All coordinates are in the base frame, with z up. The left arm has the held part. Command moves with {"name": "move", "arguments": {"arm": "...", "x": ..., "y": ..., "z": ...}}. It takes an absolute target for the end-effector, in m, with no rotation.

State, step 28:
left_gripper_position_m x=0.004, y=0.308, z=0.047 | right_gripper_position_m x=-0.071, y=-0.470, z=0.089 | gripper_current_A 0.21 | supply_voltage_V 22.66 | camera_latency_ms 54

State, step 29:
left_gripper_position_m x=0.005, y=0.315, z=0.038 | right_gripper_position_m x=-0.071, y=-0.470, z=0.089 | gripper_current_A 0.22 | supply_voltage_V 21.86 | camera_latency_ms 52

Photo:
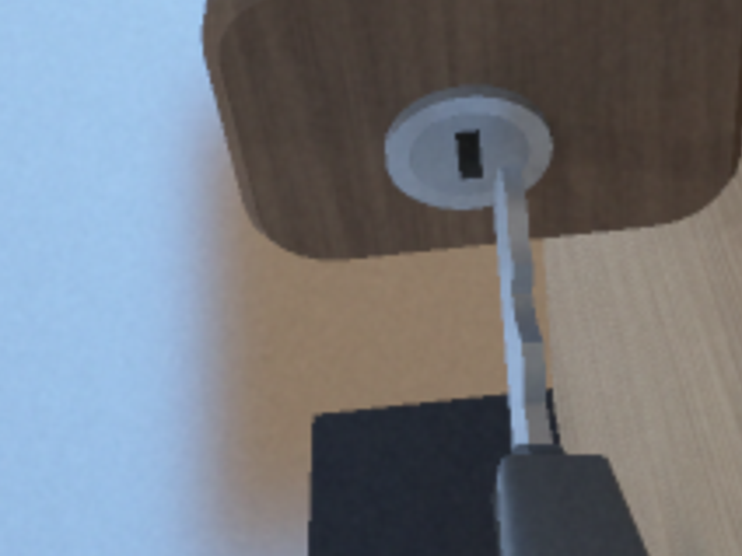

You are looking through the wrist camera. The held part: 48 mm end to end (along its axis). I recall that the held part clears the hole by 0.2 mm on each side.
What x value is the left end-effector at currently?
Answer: 0.005
